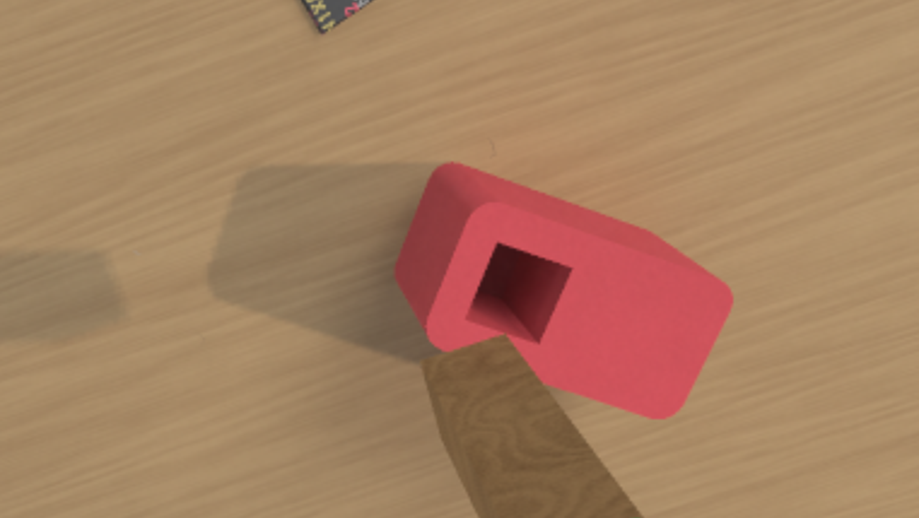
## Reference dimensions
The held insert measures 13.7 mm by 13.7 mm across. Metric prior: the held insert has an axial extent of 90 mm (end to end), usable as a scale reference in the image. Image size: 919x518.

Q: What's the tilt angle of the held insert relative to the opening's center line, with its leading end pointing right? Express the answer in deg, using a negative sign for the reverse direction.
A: 0
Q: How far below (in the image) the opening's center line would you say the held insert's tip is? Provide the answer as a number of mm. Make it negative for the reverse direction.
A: 7.5
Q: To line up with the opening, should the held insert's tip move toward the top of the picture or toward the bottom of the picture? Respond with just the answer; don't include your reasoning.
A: Up
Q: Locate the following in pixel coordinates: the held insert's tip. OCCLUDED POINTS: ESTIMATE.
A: (471,385)
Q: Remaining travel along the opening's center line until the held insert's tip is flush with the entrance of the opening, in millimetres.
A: 27.1 mm
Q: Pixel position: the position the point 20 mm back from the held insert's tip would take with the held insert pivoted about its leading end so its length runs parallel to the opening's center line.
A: (498,429)
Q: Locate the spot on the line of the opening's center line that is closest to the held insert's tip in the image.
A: (556,338)
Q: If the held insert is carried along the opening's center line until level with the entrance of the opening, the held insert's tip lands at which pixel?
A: (442,337)
